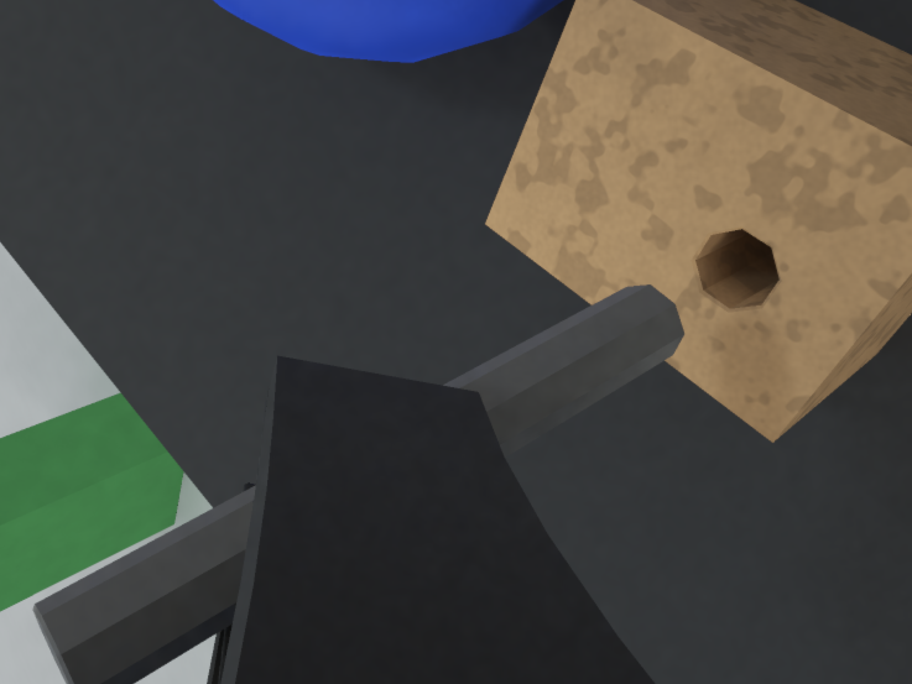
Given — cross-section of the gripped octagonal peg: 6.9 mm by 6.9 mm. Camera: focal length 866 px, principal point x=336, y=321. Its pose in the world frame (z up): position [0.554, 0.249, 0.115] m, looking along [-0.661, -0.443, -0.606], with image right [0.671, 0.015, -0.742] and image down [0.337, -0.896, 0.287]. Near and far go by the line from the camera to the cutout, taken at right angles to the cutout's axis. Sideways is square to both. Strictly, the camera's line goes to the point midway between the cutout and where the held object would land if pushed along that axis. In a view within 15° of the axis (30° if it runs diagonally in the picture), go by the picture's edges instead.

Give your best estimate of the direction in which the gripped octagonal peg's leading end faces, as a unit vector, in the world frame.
[0.13, 0.15, -0.98]
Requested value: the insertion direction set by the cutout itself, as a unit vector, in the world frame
[0.00, 0.00, -1.00]
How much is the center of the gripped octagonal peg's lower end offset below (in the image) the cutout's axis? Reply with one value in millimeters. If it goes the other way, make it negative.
0.3
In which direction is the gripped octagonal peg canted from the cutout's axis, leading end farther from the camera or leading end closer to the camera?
Closer
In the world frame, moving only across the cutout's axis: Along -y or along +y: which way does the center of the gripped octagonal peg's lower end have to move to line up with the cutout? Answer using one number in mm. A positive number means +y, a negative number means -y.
1.1
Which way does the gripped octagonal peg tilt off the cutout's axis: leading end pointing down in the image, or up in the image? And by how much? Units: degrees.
Up, 1°
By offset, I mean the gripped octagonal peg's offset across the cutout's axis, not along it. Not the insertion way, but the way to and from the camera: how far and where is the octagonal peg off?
1.2 mm too far from the camera
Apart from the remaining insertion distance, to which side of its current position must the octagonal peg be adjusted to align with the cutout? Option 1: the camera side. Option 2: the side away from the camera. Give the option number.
1
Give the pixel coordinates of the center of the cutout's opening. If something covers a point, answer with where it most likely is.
x=734, y=270
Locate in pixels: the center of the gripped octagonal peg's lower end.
x=651, y=319
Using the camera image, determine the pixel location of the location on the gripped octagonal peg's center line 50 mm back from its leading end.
x=162, y=598
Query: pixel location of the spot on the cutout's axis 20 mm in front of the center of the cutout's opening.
x=629, y=327
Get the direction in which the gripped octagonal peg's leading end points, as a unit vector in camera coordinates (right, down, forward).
[0.82, -0.38, 0.44]
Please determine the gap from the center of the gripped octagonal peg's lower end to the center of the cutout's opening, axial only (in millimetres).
14.9 mm
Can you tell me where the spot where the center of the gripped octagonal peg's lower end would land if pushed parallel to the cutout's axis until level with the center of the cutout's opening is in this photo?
x=726, y=278
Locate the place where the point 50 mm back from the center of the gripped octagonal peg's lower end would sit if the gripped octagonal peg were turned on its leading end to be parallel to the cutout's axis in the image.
x=197, y=568
